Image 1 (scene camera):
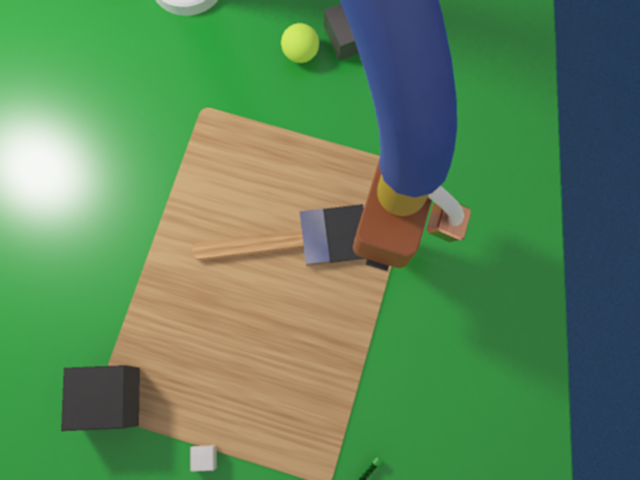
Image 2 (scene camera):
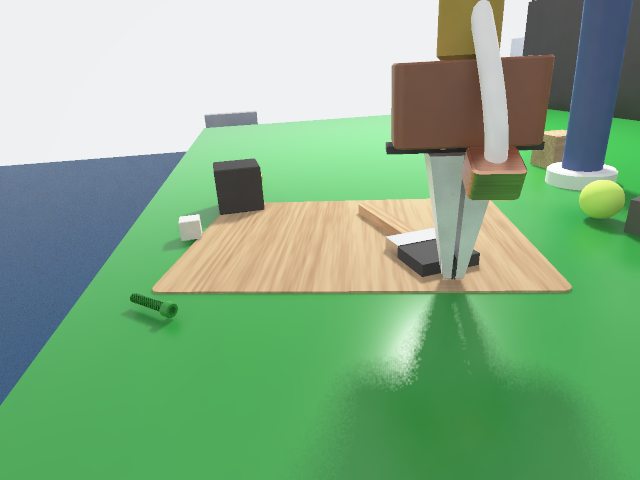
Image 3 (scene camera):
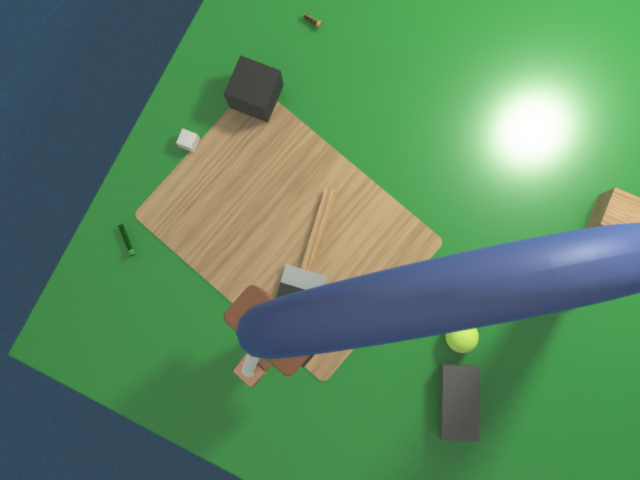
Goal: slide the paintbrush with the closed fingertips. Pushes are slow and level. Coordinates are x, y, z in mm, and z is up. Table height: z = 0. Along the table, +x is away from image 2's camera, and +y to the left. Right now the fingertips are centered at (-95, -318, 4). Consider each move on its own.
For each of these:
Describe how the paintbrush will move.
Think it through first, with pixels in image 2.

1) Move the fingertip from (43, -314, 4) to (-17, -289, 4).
Center of mass: (411, 238)
Path: (414, 222) to (401, 242)
Looking along the push, its line passes 8 mm right of the center of mass.
Pushing on the right turns it counterclockwise.
Answer: It slides, and turns counterclockwise by about 20° (seen from above).

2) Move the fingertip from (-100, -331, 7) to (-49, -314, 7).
Center of mass: (411, 238)
Path: (468, 274) to (433, 251)
The line of the push goes through the center of mass.
That leaves almost no lever to turn it.
Answer: It slides along with almost no turn.

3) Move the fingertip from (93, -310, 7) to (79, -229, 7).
Center of mass: (411, 238)
Path: (403, 206) to (339, 213)
Looking along the push, its line passes 100 mm right of the center of mass.
Pushing on the right turns it counterclockwise.
Answer: It slides, and turns counterclockwise by about 25° (seen from above).

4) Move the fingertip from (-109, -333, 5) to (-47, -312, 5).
Center of mass: (411, 238)
Path: (474, 281) to (431, 252)
Looking along the push, its line passes 1 mm left of the center of mass.
That leaves almost no lever to turn it.
Answer: It slides along with almost no turn.
